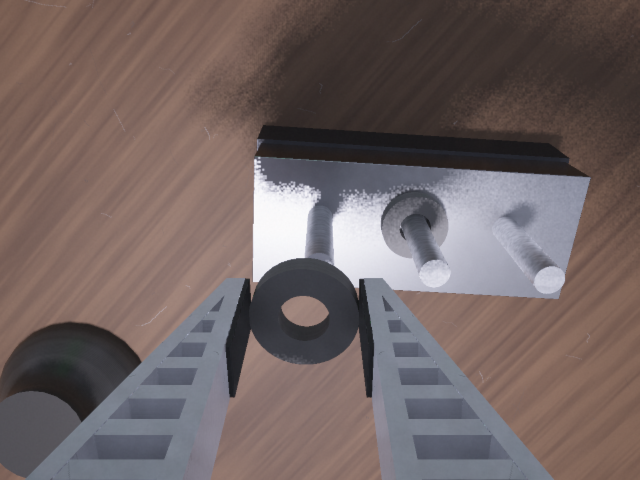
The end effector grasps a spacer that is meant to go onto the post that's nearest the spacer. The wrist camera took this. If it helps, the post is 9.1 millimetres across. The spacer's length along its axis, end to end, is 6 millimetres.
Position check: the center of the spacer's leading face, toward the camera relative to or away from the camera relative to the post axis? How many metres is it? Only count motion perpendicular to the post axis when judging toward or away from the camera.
toward, 0.0078 m
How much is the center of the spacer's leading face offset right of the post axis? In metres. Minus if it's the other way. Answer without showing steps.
-0.0030
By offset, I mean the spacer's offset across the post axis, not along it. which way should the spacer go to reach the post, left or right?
right
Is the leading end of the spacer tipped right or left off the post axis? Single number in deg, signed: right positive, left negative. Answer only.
2
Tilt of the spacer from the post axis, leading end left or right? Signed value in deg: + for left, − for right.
-2
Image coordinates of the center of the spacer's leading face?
(305, 305)
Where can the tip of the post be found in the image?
(319, 267)
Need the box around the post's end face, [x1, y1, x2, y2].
[303, 252, 334, 280]
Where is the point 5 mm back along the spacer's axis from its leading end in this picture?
(304, 316)
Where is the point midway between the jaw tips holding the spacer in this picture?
(304, 300)
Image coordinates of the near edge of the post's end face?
(319, 252)
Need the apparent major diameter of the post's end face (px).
31 px
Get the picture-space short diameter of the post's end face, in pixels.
28 px
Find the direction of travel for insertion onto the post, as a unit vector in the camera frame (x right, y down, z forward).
[0.00, -0.38, 0.93]
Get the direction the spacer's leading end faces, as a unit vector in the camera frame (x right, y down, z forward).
[0.04, -0.38, 0.92]
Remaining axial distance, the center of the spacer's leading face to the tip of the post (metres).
0.0359 m
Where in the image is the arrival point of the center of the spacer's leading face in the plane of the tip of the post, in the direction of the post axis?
(309, 242)
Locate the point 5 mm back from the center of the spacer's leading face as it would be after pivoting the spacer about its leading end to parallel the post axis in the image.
(305, 316)
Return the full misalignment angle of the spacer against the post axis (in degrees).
2°
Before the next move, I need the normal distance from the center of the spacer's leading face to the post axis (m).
0.0083 m
